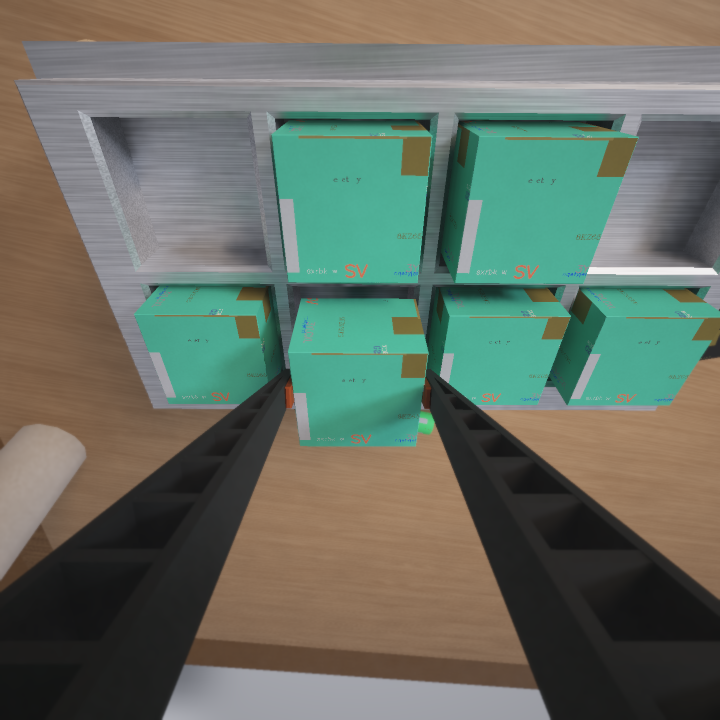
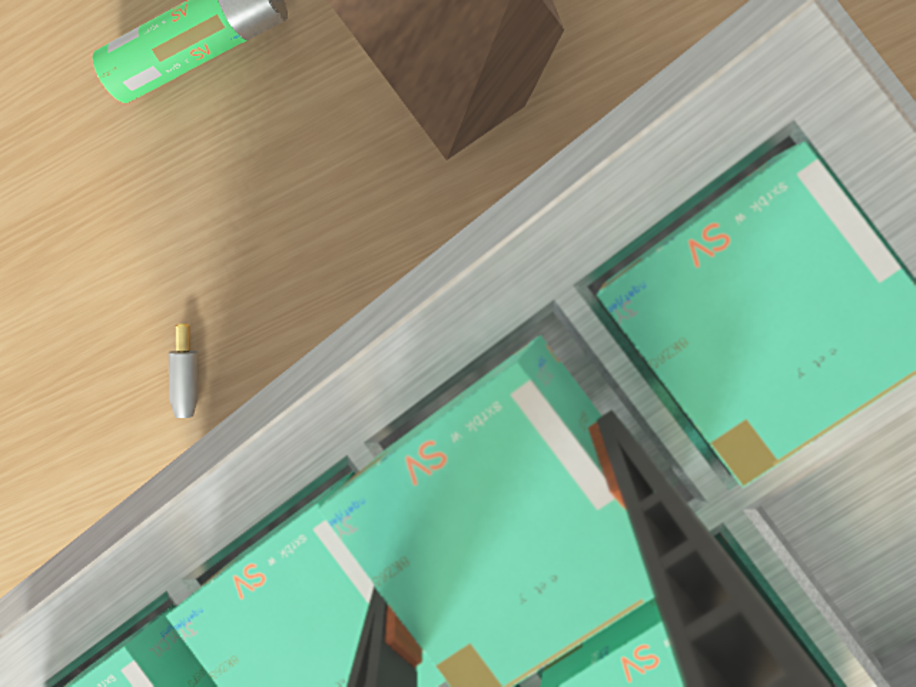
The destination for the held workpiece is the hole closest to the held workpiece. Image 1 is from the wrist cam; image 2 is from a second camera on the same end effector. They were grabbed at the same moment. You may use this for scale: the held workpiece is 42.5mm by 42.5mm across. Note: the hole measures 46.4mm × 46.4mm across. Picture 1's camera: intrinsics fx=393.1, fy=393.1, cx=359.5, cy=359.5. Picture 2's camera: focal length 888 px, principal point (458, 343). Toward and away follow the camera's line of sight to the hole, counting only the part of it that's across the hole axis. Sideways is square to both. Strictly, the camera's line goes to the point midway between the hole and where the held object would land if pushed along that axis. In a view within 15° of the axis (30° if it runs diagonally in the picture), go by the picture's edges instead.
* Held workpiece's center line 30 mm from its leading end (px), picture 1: (358, 395)

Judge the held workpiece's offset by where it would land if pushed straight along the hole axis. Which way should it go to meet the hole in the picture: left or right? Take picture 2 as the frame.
Right
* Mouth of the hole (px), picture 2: (530, 472)
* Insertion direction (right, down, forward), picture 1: [0.00, -0.60, 0.80]
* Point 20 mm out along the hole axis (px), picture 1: (353, 369)
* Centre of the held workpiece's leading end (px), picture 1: (358, 345)
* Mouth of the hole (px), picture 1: (353, 339)

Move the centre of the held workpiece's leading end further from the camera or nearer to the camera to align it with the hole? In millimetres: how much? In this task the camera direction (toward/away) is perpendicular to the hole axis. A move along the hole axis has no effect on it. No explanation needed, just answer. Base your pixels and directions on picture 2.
Nearer, 2 mm

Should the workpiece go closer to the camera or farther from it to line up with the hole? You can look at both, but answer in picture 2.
Closer
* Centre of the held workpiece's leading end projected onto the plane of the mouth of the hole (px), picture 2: (522, 477)
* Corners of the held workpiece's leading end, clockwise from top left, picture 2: (375, 456), (540, 334), (673, 510), (500, 623)
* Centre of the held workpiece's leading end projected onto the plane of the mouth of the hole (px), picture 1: (358, 339)
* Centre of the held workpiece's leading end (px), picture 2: (520, 482)
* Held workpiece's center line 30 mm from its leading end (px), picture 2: (497, 533)
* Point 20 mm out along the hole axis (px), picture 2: (517, 501)
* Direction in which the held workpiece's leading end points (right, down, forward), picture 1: [0.00, -0.60, 0.80]

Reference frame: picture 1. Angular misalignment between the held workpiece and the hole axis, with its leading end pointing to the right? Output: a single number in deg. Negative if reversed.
0
